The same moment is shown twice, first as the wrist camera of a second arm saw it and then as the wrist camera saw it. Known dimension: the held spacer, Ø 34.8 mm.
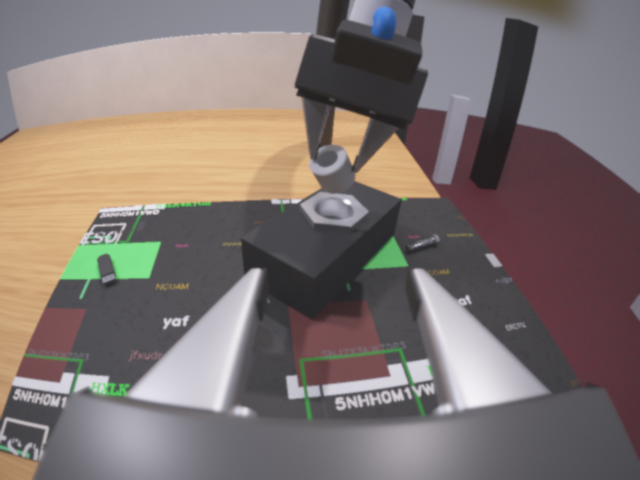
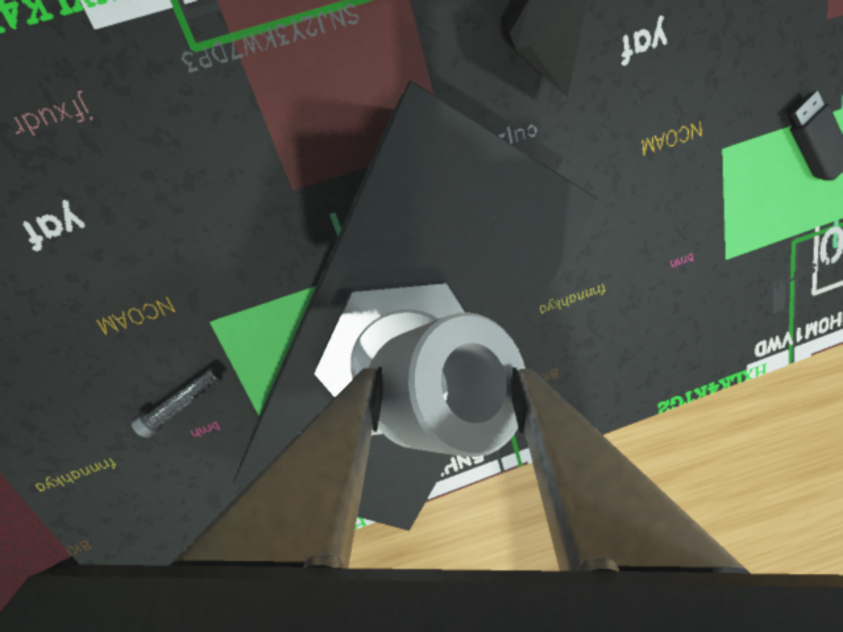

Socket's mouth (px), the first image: (334, 207)
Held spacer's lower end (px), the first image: (337, 178)
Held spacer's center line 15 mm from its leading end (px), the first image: (332, 168)
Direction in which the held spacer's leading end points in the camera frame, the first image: [0.34, 0.46, 0.82]
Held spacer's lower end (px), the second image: (419, 388)
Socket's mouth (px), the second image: (405, 362)
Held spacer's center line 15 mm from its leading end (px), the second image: (446, 385)
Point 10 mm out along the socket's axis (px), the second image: (409, 373)
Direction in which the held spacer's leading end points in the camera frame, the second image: [-0.48, 0.17, 0.86]
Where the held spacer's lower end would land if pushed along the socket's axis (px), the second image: (404, 346)
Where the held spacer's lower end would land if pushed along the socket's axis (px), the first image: (334, 211)
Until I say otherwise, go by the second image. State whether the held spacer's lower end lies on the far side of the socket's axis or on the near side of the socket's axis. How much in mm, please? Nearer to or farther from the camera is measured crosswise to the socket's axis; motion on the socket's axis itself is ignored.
6.5 mm to the near side
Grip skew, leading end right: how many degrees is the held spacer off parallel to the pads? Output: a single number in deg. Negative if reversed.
-30
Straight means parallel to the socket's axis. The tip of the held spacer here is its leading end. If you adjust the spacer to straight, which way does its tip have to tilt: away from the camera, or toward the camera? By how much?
Toward the camera, 21 degrees
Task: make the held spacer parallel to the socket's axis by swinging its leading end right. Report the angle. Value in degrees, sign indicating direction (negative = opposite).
27
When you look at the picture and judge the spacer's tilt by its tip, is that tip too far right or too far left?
The tip is too far left.
